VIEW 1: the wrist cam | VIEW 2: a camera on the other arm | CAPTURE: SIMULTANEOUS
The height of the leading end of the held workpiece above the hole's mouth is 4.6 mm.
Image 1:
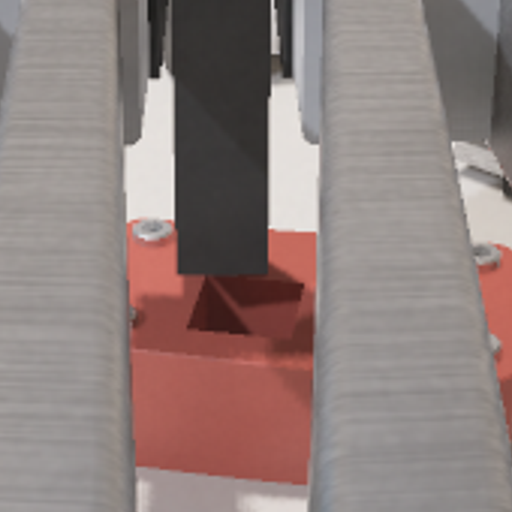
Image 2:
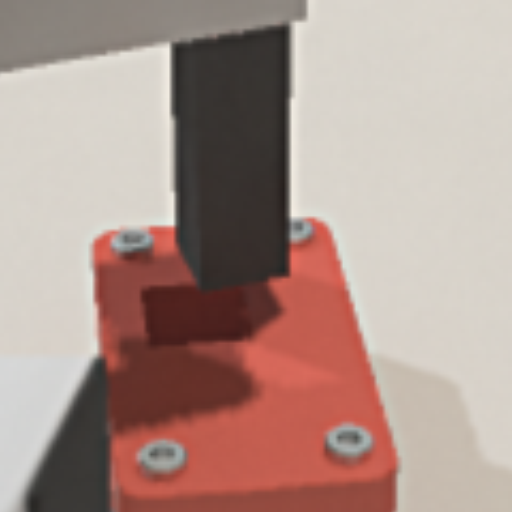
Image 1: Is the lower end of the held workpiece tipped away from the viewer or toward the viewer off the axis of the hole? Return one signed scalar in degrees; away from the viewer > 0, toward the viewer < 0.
0

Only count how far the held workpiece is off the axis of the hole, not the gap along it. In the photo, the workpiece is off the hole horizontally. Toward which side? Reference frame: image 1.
The left side

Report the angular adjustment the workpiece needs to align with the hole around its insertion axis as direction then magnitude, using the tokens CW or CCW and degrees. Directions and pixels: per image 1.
CW 11

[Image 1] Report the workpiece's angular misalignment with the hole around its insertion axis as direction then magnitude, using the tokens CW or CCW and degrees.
CCW 11

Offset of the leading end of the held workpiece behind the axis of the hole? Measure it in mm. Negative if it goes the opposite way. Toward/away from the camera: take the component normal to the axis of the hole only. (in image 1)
5.7
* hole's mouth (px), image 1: [247, 305]
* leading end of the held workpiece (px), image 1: [222, 253]
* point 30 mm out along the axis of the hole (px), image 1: [248, 98]
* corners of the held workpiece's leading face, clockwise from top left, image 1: [178, 230], [265, 230], [268, 276], [176, 276]
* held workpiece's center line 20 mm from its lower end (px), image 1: [221, 118]
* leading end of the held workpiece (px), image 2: [231, 261]
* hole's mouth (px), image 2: [196, 312]
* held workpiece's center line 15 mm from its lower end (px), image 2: [230, 160]
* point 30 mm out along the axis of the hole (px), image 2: [191, 105]
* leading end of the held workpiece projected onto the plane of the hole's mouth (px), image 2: [232, 291]
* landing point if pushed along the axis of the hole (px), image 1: [222, 281]

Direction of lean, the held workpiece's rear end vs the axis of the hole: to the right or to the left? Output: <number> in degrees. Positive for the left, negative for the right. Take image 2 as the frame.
0
